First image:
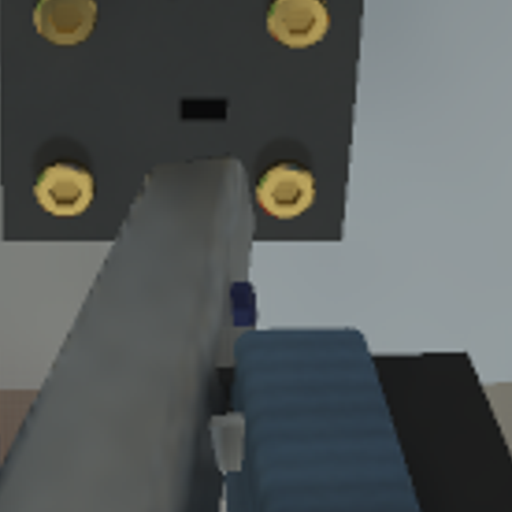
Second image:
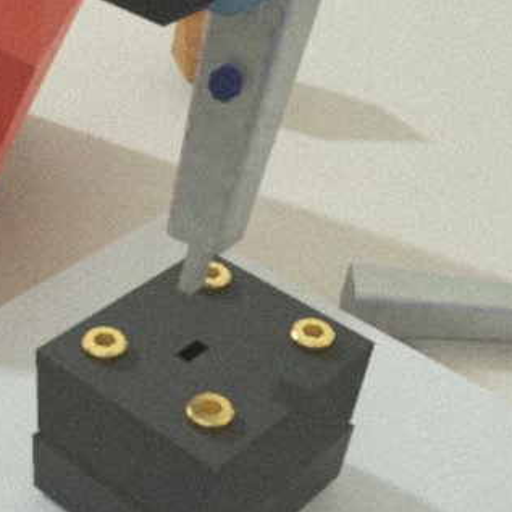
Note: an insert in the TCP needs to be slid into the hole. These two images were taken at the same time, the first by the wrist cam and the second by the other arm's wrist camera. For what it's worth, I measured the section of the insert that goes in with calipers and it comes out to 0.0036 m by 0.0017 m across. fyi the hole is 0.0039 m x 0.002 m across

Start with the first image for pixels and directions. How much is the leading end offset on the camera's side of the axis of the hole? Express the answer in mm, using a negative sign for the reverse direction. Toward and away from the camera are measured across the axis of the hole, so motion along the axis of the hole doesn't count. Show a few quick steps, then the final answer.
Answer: The first image: leading end at (210, 165), hole at (203, 109)
The second image: leading end at (191, 287), hole at (192, 351)
Let g be the gap along the axis, d the offset away from the first image's camera, and s the offset to the right in the first image
s ≈ -0.3 mm
In the first image it looks 4.4 mm out along the axis: 0.41 g + 0.91 d = 4.4
In the second image it looks 6.8 mm out along the axis: 0.78 g + 0.24 d - 0.58 s = 6.8
Solving: g = 8.1 mm, d = 1.2 mm
=> -1.2

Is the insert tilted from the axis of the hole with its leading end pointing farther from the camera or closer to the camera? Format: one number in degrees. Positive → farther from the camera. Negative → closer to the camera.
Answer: 3

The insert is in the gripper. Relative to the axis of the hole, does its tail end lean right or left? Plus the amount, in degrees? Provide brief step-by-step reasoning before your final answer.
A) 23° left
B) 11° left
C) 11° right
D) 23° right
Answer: Leading end at (210, 165)
30 mm back along its center line: (148, 380)
If it were straight, that would be at (251, 386)
The difference has a component of 100.3 px left
At about 16.96 px/mm, that's 100.3 / 16.96 = 5.9 mm
Its tail end leans asin(5.9 / 30) = 11° that way, so its leading end points right
=> B

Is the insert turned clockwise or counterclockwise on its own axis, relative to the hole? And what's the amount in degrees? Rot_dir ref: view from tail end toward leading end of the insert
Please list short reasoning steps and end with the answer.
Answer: Across its leading end, its midline runs from (188, 168) to (232, 163)
Matched to the hole, that would run from (187, 163) to (233, 168)
So it's rolled about 13° counterclockwise
=> 13° counterclockwise

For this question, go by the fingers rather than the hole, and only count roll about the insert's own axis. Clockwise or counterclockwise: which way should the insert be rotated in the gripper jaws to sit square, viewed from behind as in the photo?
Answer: Clockwise

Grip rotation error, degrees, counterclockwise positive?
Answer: +12°

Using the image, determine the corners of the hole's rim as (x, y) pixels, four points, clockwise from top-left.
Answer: (180, 98), (227, 98), (226, 120), (179, 120)

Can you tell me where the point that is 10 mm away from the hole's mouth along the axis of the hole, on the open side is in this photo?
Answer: (214, 161)

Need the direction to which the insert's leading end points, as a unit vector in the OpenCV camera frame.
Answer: [0.20, -0.33, 0.92]

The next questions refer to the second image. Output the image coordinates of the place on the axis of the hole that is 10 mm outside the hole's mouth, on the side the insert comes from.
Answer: (202, 277)

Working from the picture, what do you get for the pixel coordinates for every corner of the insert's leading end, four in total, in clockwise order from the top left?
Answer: (177, 289), (191, 278), (205, 284), (191, 295)

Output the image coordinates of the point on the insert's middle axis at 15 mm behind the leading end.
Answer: (226, 150)

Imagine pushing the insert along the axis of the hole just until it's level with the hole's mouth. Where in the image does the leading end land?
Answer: (184, 345)

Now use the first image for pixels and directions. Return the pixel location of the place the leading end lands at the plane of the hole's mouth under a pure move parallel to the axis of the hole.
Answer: (202, 124)

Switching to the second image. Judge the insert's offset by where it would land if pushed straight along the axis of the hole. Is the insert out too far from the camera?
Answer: Yes

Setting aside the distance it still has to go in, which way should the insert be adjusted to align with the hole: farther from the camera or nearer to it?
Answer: Nearer

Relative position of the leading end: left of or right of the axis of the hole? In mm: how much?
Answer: 1.0 mm left

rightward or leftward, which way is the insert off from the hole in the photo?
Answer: leftward
